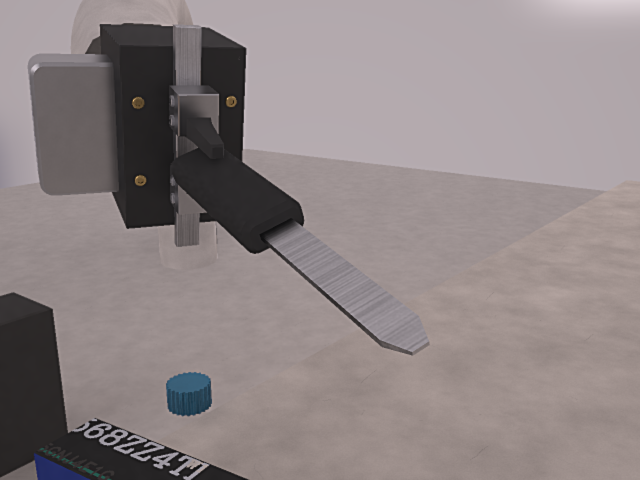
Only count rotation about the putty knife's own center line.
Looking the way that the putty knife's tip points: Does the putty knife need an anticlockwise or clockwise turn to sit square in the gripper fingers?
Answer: Anticlockwise
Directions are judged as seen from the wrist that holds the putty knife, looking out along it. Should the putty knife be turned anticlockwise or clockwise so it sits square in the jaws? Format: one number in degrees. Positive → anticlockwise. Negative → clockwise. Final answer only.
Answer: +20
